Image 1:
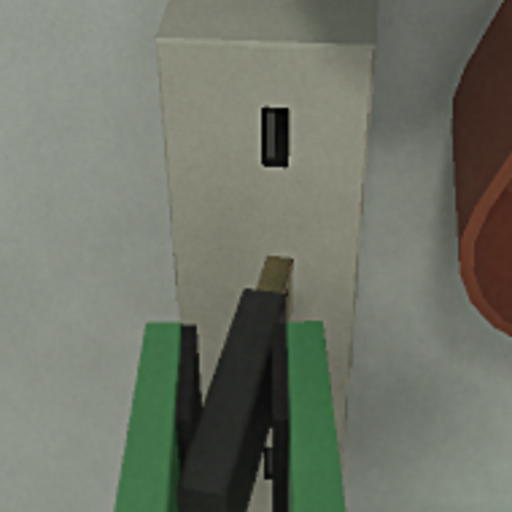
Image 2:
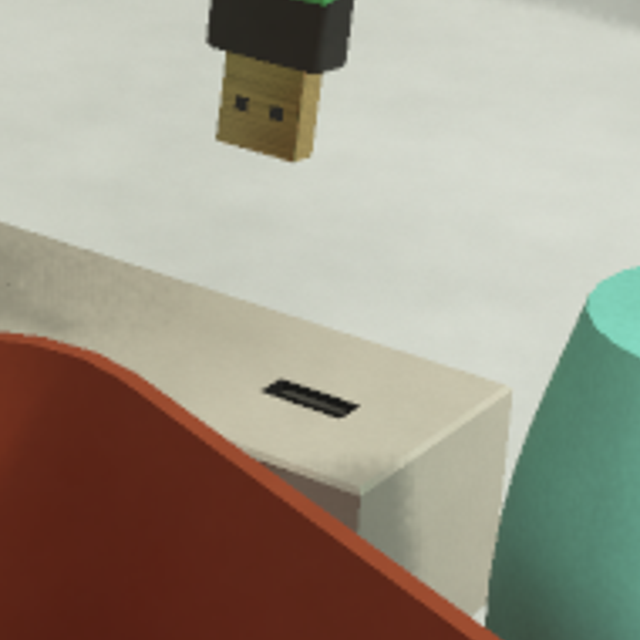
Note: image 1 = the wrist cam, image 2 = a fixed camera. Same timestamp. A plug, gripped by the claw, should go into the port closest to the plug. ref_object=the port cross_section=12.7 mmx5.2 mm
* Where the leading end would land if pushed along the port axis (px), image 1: [295, 171]
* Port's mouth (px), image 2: [310, 398]
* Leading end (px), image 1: [279, 284]
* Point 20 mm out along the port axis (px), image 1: [264, 199]
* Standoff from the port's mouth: 34.3 mm

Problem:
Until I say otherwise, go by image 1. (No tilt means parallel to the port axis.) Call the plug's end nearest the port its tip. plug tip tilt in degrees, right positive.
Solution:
6

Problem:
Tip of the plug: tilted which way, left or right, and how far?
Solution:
6° to the right

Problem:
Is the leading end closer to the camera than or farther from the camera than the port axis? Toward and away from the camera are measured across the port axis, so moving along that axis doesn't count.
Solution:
Farther

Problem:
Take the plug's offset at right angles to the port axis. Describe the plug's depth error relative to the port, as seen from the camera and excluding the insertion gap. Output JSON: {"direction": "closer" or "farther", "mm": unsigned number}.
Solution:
{"direction": "farther", "mm": 6.4}
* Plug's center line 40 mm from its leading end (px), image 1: [225, 457]
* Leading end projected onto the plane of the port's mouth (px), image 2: [249, 393]
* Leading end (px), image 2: [263, 149]
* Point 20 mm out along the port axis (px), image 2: [319, 258]
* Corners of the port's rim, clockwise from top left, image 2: [259, 391], [280, 378], [361, 405], [340, 419]
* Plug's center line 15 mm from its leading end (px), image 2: [277, 33]
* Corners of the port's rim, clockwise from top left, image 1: [261, 106], [289, 107], [288, 168], [261, 166]

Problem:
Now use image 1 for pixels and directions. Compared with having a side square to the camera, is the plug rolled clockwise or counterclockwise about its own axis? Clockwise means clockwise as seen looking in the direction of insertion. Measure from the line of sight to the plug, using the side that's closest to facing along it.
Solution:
Counterclockwise
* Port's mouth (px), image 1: [275, 138]

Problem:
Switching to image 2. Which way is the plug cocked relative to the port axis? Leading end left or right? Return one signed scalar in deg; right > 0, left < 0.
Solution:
-4
